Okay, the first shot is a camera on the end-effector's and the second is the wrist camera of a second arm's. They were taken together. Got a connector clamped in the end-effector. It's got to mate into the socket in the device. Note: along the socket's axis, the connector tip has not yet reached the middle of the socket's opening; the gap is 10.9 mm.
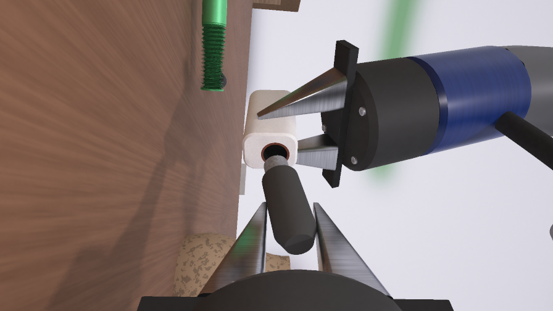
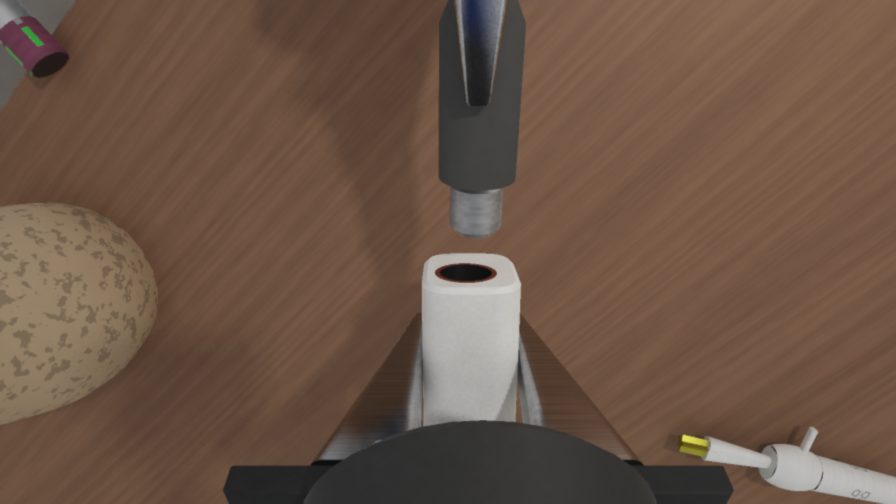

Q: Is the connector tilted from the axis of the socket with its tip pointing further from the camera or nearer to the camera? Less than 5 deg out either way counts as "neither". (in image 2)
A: further
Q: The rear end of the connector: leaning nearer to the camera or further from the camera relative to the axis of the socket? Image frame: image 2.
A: nearer
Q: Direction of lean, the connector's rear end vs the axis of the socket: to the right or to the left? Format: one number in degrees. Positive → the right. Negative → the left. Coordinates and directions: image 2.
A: 1
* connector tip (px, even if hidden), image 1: [275, 163]
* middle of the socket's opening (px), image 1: [275, 154]
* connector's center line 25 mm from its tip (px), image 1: [284, 194]
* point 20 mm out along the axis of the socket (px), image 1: [274, 177]
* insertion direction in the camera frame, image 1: [0.01, -0.58, 0.82]
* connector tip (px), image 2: [475, 230]
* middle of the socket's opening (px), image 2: [465, 272]
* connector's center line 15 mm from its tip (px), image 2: [477, 172]
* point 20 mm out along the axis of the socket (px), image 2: [466, 194]
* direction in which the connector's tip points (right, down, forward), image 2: [-0.01, 0.89, 0.45]
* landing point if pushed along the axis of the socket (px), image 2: [474, 272]
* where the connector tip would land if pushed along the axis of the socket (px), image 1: [275, 151]
